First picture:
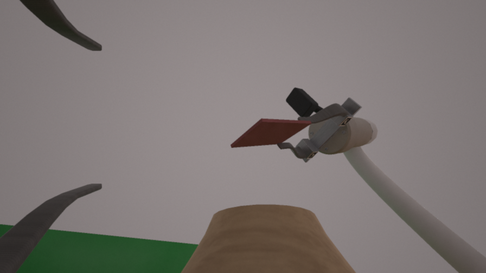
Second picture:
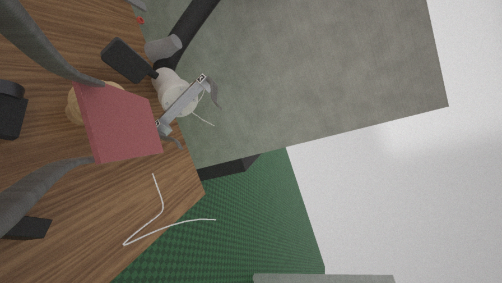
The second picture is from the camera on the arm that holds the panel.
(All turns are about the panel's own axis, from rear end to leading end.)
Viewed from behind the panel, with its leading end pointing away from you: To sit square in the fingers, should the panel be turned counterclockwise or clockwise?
Clockwise

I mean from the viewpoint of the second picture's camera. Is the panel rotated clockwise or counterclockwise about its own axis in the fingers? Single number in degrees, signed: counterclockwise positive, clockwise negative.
16

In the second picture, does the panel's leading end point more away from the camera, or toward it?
Away

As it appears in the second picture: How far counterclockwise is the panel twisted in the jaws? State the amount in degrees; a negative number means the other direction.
16

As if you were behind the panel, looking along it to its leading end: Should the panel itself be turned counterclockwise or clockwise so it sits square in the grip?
Clockwise
